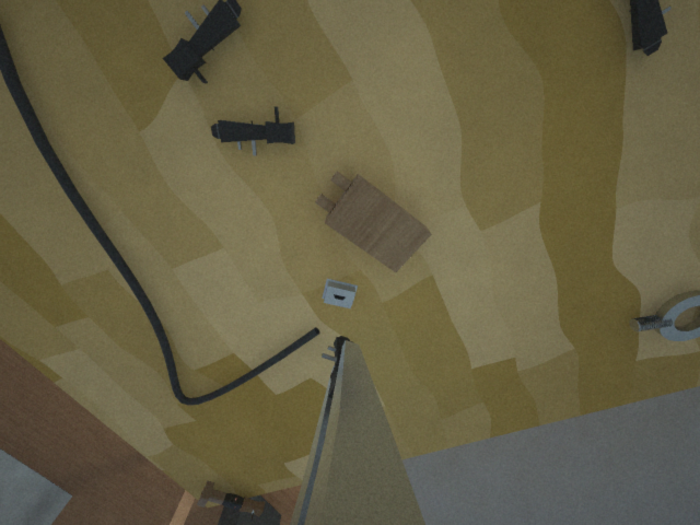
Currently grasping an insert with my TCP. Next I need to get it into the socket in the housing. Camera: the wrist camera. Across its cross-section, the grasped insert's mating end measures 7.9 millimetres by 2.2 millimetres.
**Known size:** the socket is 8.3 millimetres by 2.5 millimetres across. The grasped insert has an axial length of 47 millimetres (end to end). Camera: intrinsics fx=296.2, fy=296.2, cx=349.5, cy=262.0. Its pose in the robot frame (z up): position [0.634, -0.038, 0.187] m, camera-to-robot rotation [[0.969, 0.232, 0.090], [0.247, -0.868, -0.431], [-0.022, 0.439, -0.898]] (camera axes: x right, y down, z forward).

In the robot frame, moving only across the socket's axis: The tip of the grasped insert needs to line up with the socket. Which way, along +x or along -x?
-x
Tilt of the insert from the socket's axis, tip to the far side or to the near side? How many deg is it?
Can't tell exactly from this view: somewhere between 29° to the near side and 6° to the far side. I'd look again from closer, or from another side.
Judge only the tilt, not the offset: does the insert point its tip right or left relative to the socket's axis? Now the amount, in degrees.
Can't tell exactly from this view: probably between 4° left and 28° right. I'd look again from closer, or from another side.
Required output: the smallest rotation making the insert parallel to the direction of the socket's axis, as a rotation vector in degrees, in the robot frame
[0, 0, 0]
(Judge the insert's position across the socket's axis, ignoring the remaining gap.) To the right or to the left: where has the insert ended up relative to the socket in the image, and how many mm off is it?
To the right, 4.4 mm
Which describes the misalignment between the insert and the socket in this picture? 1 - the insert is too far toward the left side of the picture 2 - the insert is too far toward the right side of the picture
2
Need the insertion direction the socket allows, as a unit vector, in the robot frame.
[0.00, -0.09, -1.00]
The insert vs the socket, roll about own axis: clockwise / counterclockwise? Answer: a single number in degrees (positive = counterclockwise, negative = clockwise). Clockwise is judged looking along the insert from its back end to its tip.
-7
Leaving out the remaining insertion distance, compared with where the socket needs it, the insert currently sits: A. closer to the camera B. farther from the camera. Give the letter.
B
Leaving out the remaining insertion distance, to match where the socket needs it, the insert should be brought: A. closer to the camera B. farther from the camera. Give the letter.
A
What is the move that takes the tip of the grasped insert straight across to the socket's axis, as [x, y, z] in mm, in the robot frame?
[-7.0, 12.1, -1.1]
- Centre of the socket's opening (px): (339, 297)
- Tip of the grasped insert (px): (344, 337)
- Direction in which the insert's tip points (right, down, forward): [0.00, -0.36, 0.93]
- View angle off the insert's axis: 35°
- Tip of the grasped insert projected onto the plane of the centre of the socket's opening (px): (344, 314)
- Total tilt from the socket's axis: 0°
